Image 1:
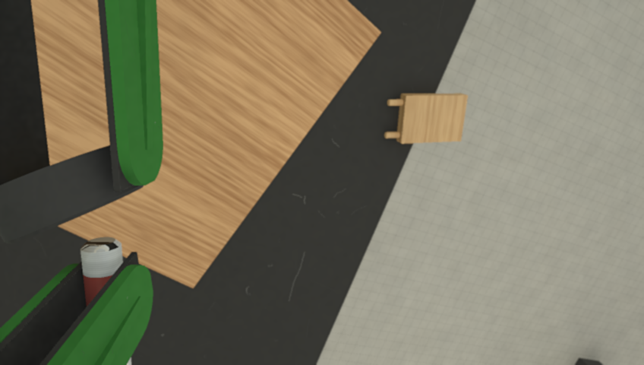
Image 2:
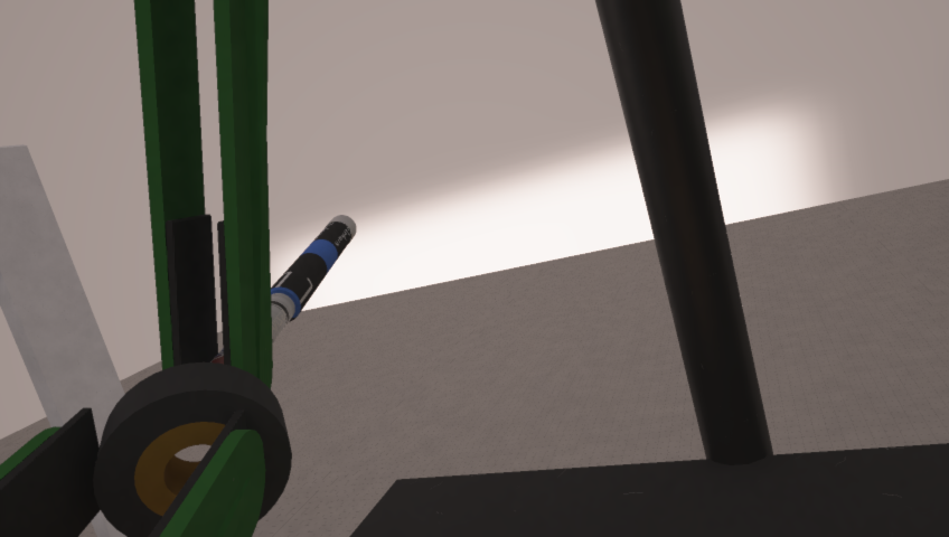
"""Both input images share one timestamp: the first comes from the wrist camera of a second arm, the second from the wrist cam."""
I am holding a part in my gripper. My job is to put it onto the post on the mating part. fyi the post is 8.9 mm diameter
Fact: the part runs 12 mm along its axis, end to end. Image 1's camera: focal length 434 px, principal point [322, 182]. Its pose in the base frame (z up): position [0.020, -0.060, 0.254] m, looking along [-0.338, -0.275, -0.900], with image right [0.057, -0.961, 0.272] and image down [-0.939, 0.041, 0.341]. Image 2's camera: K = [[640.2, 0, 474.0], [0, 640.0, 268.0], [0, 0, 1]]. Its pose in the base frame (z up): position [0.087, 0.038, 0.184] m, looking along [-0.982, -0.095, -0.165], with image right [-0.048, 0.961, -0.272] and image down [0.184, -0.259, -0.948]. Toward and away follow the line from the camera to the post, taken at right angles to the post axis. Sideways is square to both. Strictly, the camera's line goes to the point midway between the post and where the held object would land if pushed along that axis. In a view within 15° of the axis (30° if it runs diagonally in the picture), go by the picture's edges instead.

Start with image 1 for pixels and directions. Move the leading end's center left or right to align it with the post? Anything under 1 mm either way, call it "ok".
right

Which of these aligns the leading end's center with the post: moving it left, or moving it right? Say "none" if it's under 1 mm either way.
right

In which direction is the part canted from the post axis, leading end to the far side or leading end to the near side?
near side

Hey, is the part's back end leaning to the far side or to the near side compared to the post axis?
far side

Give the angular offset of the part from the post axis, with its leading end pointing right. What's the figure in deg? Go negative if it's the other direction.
20

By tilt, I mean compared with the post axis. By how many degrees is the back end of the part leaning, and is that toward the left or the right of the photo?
20°, toward the left.
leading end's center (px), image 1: [81, 213]
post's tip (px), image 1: [100, 241]
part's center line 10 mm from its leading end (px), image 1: [61, 174]
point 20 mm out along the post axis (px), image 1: [93, 160]
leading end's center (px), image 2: [198, 436]
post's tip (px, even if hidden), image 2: [192, 416]
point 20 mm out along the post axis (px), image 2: [143, 478]
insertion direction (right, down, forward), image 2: [0.01, -0.32, 0.95]
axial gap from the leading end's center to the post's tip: 7.1 mm
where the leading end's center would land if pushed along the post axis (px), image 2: [212, 416]
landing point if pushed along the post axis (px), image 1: [84, 241]

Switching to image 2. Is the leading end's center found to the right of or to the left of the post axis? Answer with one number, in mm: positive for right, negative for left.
3.2

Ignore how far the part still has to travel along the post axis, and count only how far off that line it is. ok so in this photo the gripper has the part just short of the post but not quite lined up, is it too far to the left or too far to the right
too far to the right

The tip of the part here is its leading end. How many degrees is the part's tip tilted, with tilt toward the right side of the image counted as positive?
-18°

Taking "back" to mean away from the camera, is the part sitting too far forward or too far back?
too far forward
